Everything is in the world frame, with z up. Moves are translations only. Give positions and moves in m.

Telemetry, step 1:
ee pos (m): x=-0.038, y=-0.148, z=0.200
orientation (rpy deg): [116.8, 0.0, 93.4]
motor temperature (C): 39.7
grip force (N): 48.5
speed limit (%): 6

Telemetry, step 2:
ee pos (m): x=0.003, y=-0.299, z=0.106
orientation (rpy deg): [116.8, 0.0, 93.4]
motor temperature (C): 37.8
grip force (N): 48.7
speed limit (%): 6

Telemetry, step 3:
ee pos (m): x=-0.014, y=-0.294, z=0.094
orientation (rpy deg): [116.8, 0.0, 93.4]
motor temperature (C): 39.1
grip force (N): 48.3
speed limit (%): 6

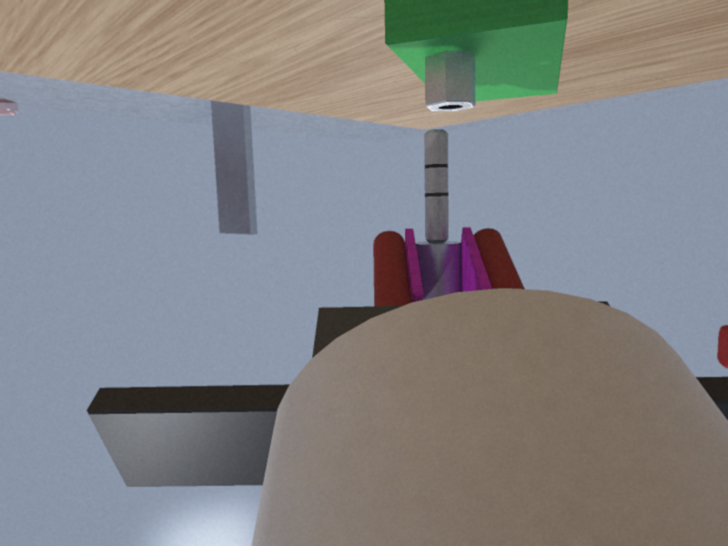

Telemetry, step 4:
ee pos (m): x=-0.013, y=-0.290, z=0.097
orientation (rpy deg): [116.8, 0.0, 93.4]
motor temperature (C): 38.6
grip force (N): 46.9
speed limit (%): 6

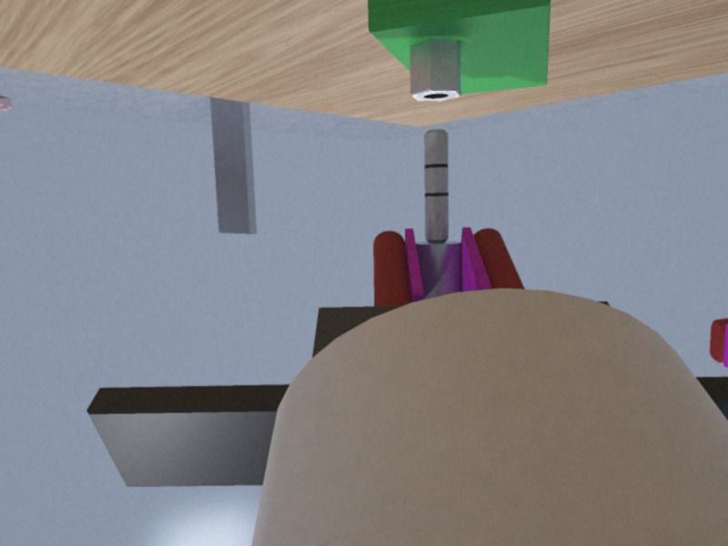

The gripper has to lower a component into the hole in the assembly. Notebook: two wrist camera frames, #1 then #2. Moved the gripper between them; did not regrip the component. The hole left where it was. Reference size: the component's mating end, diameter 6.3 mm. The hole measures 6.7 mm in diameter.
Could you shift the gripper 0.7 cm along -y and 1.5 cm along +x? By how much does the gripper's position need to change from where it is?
x=0.015, y=-0.007, z=0.000

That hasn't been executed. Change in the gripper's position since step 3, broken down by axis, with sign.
x=0.001, y=0.004, z=0.003

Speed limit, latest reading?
6%

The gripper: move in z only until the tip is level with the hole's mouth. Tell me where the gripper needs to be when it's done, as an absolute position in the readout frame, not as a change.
x=-0.013, y=-0.290, z=0.088
